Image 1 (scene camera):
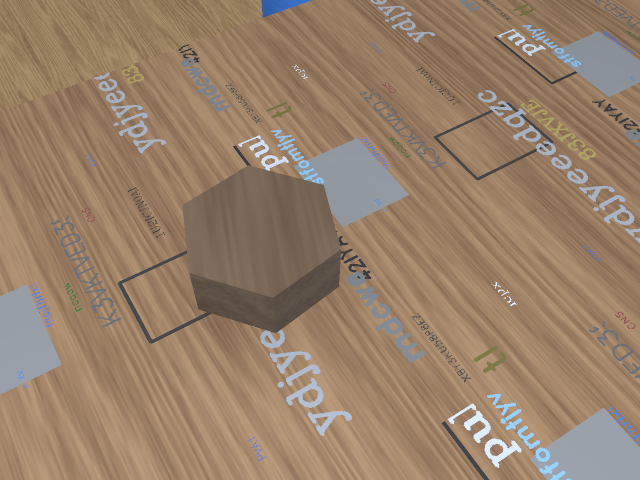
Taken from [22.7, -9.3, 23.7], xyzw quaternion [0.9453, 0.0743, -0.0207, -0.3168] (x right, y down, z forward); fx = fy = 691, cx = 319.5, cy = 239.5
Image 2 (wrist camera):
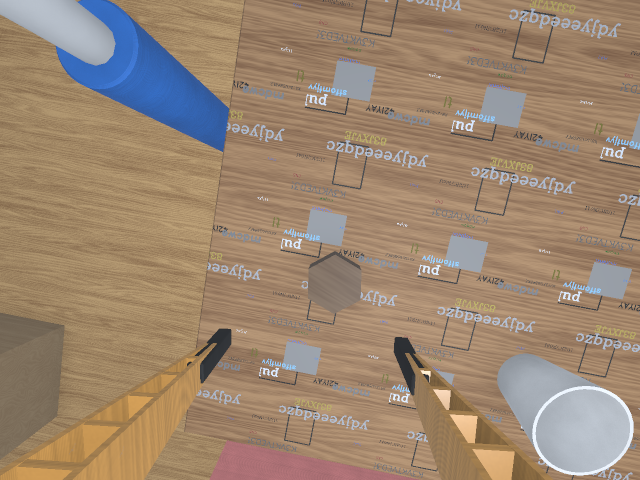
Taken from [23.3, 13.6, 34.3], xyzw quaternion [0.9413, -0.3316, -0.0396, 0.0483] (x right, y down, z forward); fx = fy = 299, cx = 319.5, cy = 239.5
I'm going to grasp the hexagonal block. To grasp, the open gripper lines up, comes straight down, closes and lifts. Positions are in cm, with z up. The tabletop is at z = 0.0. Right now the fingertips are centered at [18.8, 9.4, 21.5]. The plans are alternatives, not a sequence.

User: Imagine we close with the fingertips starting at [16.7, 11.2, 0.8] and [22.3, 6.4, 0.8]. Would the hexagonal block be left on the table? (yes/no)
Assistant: yes

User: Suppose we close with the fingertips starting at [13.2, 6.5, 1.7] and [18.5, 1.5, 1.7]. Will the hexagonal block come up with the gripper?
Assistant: No.

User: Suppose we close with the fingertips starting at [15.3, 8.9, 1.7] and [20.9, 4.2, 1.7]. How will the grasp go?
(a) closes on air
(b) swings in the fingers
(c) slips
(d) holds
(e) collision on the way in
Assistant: d

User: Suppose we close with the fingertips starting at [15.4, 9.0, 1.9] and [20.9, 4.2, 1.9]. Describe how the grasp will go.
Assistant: It's held firmly, and lifts cleanly.

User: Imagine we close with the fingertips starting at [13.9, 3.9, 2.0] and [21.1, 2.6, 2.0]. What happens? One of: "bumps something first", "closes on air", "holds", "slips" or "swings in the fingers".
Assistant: closes on air

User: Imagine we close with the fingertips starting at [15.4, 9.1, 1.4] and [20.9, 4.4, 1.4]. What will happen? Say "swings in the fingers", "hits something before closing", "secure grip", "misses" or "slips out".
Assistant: secure grip

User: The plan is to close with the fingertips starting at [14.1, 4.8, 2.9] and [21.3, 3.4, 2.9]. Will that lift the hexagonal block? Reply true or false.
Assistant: false

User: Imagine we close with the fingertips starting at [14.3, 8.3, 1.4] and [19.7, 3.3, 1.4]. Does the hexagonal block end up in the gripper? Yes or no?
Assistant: Yes

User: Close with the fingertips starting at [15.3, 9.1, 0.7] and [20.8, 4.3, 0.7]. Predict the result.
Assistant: It's held firmly, and lifts cleanly.
